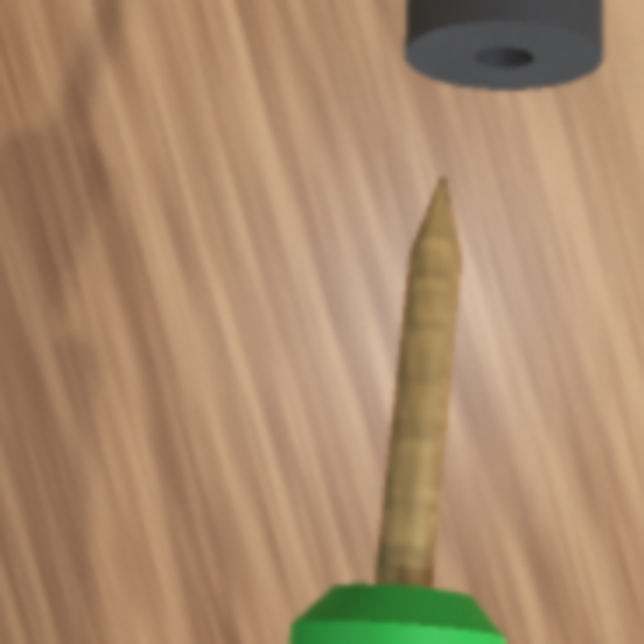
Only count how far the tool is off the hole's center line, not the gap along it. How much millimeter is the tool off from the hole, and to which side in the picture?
3.7 mm to the left

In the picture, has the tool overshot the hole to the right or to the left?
It has overshot to the left.

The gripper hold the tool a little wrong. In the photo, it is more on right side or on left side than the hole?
Left side

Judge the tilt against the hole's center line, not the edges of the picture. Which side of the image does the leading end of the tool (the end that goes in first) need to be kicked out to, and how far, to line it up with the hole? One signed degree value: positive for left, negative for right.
4°

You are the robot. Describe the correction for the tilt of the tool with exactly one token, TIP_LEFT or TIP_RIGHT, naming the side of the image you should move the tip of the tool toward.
TIP_LEFT
